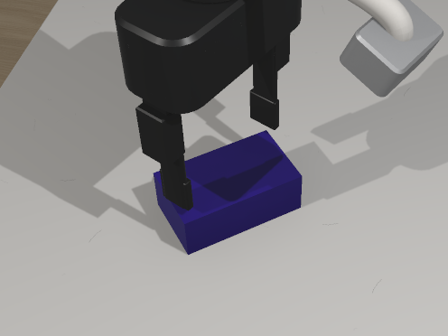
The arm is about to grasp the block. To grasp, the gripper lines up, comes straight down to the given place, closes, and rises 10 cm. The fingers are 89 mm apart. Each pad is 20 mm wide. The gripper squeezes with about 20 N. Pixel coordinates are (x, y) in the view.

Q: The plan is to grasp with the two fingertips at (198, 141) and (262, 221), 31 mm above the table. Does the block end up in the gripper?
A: Yes
